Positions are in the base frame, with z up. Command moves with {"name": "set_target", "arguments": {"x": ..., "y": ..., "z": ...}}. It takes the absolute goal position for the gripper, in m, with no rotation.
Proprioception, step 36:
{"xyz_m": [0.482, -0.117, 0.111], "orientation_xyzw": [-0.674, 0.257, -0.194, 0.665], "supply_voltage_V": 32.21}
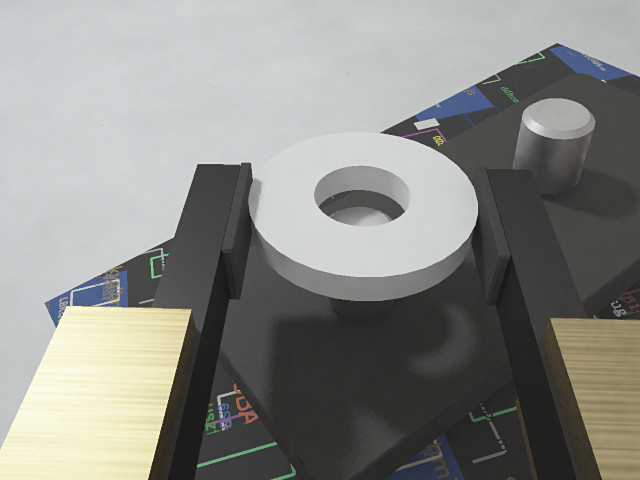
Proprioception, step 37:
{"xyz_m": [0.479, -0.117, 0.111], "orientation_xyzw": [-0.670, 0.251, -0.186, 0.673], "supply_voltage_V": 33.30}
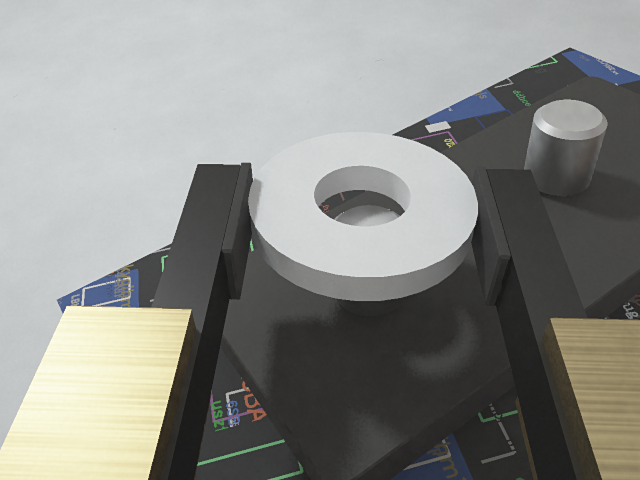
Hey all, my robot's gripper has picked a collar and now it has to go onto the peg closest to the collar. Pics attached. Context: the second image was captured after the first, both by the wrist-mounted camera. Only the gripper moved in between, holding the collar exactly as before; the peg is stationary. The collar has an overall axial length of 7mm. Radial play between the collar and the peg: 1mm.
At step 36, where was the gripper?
[0.482, -0.117, 0.111]
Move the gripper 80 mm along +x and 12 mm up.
{"name": "set_target", "arguments": {"x": 0.559, "y": -0.117, "z": 0.123}}
